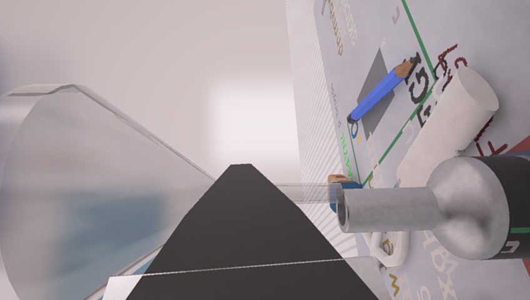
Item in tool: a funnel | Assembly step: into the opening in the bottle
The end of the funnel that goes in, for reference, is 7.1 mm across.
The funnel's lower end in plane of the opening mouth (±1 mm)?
Yes

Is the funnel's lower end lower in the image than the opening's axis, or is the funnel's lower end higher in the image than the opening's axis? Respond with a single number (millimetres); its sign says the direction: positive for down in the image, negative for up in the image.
-5

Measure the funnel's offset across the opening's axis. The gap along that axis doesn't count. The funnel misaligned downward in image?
No

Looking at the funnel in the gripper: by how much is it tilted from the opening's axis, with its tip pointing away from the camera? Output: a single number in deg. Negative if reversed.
-1

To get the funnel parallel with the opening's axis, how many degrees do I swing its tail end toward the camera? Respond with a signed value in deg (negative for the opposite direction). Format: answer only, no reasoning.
+1
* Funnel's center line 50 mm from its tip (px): (168, 195)
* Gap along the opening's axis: 0 mm
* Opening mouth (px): (341, 211)
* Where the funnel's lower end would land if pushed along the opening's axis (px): (341, 192)
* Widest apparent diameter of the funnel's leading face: 19 px
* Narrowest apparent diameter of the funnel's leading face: 5 px
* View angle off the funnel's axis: 76°
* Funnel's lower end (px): (340, 192)
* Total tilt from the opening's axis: 2°
